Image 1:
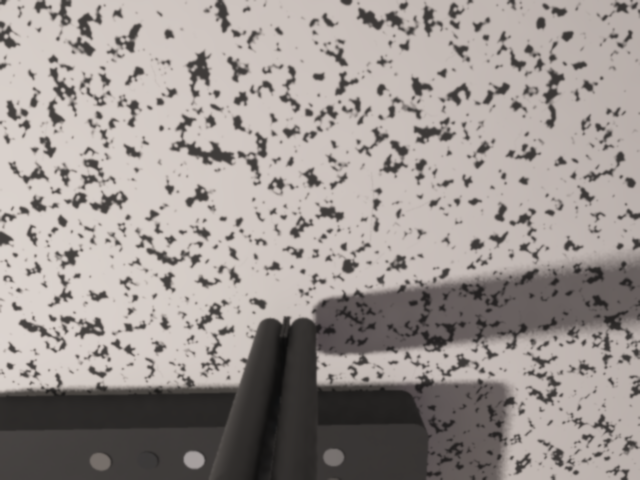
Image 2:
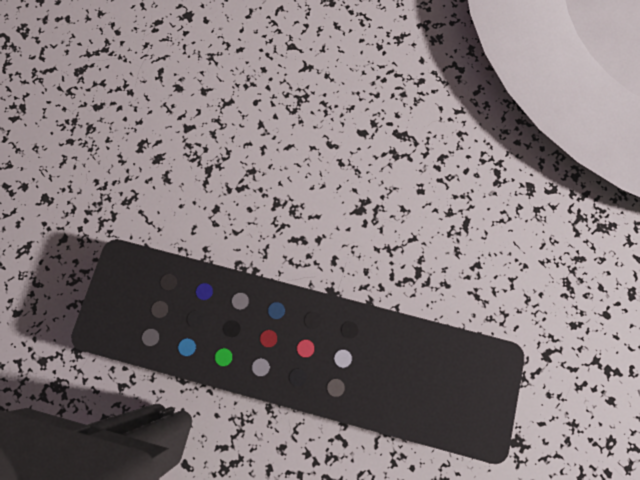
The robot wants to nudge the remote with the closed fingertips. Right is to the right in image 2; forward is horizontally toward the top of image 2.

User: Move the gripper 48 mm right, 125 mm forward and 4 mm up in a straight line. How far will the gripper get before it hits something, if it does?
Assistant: About 13 mm
